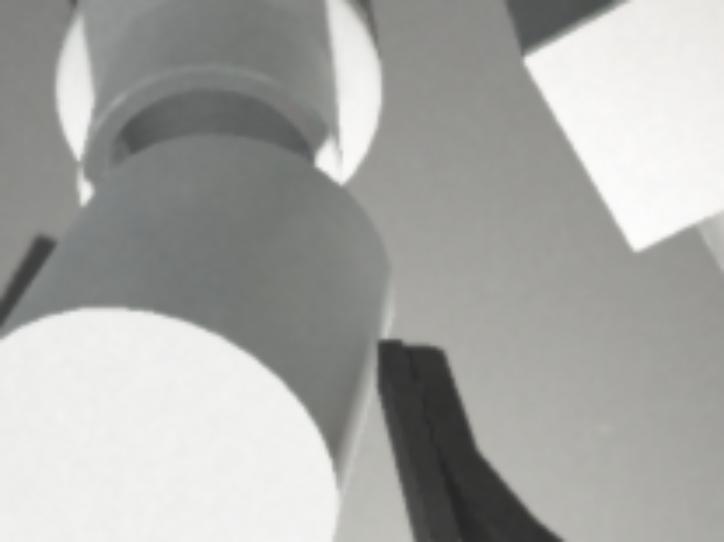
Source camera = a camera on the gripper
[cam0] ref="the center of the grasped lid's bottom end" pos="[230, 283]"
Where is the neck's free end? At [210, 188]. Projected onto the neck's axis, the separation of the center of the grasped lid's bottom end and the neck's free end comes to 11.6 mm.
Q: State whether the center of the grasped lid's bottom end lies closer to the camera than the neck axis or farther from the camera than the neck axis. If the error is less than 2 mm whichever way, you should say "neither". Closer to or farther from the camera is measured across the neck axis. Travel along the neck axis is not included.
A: farther
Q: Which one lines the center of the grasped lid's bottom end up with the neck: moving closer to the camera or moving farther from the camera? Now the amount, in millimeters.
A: closer, 3 mm
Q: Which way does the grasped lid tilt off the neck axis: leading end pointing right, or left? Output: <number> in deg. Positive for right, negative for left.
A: 11.7
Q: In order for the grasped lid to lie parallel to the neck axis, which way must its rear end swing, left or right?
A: right
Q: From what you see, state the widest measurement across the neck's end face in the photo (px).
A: 255 px
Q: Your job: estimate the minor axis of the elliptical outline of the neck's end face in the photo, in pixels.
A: 223 px
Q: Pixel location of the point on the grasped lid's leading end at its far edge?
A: [221, 415]
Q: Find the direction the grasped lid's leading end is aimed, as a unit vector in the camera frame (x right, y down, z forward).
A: [0.24, -0.50, 0.83]
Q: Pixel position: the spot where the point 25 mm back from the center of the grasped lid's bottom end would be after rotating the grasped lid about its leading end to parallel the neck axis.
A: [222, 455]
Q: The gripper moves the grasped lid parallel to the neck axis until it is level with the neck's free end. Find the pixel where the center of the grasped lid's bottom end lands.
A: [234, 219]
